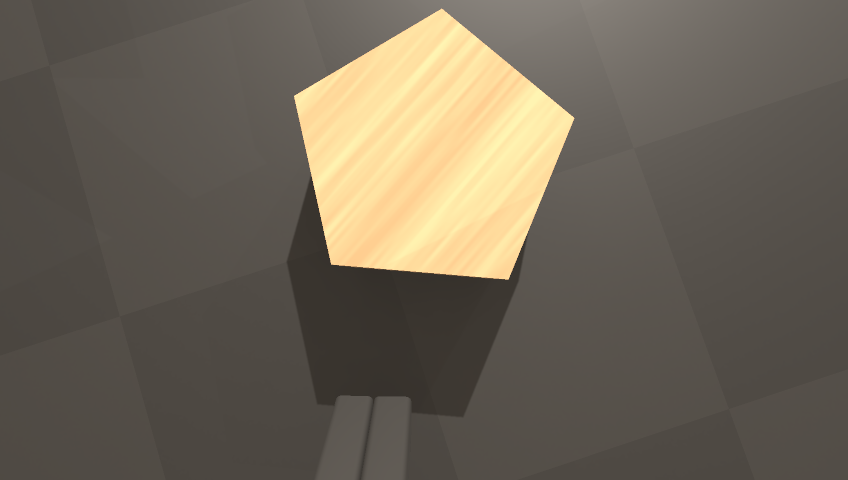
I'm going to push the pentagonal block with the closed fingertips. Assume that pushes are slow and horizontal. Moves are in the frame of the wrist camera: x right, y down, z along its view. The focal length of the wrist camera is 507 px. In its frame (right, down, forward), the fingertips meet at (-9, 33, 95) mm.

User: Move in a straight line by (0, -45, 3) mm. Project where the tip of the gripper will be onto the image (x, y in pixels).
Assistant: (374, 176)

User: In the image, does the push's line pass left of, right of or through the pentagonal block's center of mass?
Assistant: Left of it

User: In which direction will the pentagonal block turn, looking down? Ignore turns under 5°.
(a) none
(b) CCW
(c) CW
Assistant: c

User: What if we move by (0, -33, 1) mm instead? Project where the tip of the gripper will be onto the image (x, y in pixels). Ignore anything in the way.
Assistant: (374, 236)

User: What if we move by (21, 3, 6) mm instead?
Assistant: (482, 421)
